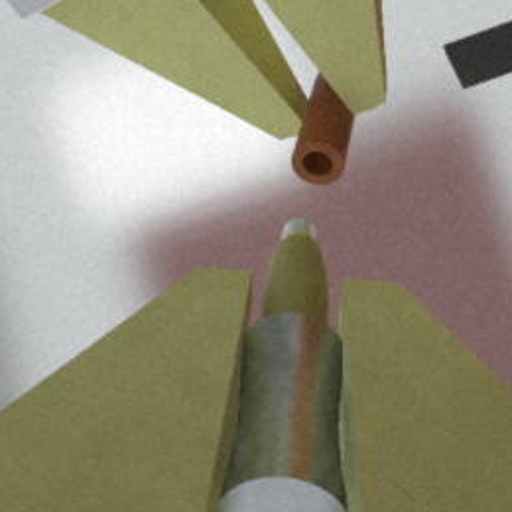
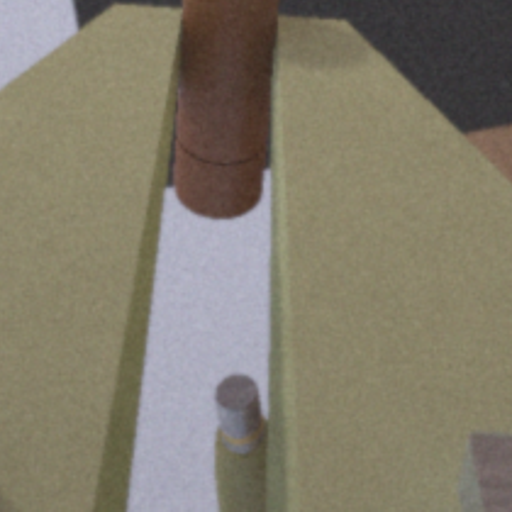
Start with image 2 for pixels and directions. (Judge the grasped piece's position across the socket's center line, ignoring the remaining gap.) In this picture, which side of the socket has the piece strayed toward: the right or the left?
It has strayed toward the right.

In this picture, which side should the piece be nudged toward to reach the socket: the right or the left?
It should be nudged toward the left.

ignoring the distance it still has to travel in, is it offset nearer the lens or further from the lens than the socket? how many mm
nearer the lens, 3.7 mm

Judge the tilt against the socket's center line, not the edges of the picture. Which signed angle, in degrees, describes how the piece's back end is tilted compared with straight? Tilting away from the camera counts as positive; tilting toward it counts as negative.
-5°

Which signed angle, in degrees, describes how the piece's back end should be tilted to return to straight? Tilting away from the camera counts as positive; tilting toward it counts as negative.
+5°

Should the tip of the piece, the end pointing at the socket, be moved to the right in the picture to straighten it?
Yes

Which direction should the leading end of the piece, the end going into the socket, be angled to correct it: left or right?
right

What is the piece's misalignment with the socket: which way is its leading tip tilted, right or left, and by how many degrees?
Left, 12 degrees
